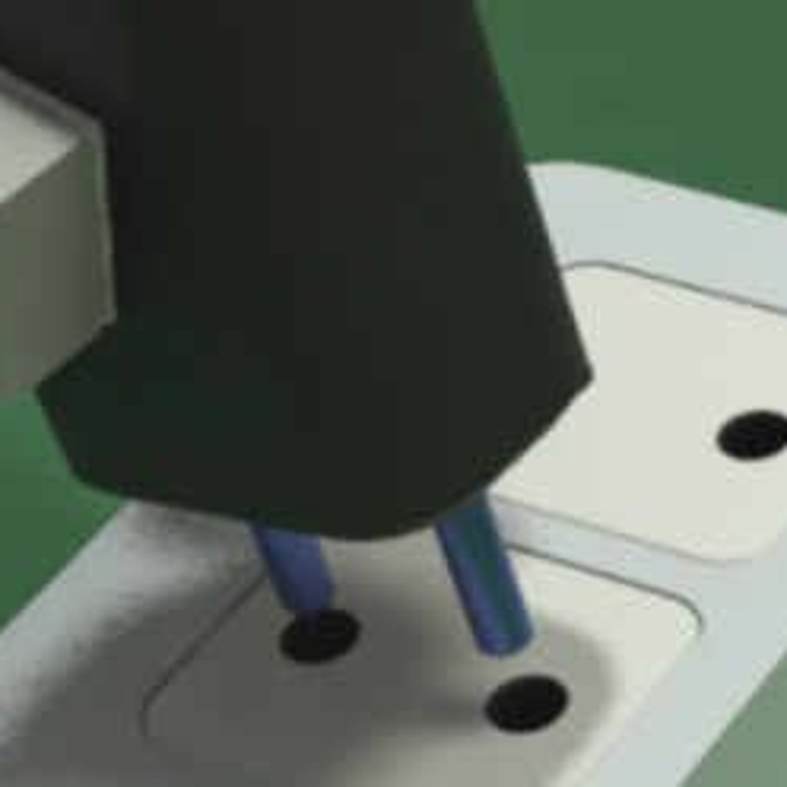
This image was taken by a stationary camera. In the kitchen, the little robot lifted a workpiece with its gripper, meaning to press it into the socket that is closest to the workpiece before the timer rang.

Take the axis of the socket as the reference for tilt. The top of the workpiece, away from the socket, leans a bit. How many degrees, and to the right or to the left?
2.8° to the left
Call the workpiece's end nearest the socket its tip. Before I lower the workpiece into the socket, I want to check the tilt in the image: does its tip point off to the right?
Yes
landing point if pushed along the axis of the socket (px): (423, 672)
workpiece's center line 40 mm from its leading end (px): (217, 123)
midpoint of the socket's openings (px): (421, 669)
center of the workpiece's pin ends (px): (407, 622)
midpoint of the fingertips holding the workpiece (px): (241, 121)
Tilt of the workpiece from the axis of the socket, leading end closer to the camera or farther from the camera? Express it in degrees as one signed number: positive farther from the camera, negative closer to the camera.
-8.7
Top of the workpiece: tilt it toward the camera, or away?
Toward
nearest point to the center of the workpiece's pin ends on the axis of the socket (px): (405, 619)
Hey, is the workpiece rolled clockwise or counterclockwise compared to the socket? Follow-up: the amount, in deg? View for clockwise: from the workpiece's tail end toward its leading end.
clockwise, 1.1°
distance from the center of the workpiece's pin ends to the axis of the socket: 0.0004 m
